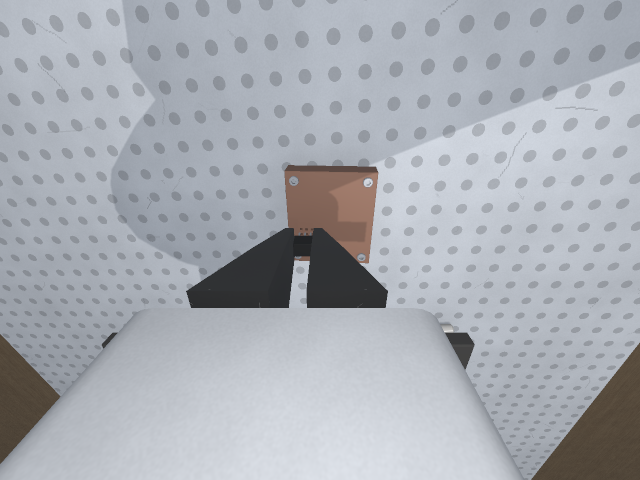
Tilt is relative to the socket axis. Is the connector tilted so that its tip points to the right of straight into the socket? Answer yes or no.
no
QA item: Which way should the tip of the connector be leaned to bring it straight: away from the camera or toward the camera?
The tip should be leaned 4° toward the camera.
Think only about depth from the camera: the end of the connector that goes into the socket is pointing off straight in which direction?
Away from the camera
